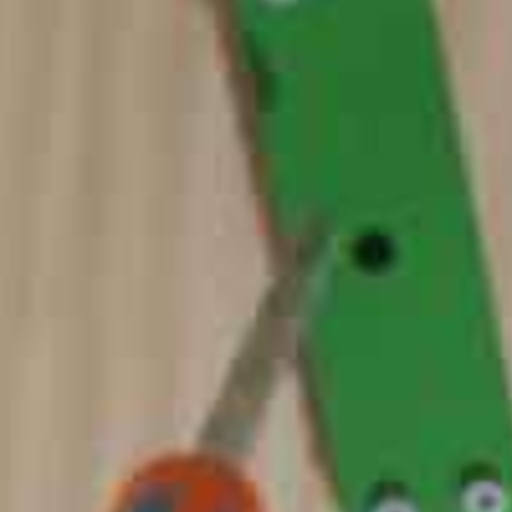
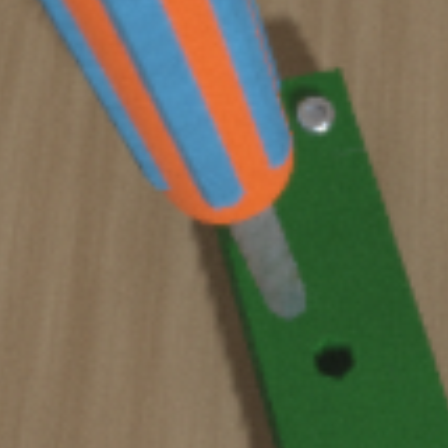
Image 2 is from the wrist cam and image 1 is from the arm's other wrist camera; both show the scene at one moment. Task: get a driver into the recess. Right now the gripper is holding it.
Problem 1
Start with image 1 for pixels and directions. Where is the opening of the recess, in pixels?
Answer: (373, 250)

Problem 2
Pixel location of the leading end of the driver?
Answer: (319, 229)

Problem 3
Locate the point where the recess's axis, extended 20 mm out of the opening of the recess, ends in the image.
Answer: (379, 293)

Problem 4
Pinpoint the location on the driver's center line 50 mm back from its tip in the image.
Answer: (215, 467)

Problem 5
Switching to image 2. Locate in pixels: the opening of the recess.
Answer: (333, 357)

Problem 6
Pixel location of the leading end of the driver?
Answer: (287, 300)

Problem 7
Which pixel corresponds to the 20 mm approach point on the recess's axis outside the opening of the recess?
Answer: (350, 284)

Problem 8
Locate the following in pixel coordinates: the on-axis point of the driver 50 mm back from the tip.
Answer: (235, 181)

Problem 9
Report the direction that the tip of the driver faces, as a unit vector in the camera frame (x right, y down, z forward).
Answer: [0.18, 0.39, 0.90]

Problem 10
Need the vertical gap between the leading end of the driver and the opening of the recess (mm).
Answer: 7.5 mm

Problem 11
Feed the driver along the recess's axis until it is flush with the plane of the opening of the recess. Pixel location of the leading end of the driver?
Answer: (283, 327)

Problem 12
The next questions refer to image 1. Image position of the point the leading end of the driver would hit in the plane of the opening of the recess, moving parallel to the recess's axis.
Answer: (319, 215)

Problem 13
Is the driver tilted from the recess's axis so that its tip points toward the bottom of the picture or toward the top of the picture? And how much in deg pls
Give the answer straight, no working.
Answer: up, 10.5°

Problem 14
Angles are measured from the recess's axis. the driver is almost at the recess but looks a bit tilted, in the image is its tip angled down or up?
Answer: its tip is angled up.

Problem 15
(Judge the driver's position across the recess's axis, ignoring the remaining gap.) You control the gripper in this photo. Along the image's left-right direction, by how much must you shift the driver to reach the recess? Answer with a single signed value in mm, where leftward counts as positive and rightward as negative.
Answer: -5.2 mm

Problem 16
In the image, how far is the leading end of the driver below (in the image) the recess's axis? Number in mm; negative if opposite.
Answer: -3.4

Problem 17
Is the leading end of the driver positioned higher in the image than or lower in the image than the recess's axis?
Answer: higher

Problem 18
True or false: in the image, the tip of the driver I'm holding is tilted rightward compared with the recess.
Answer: True
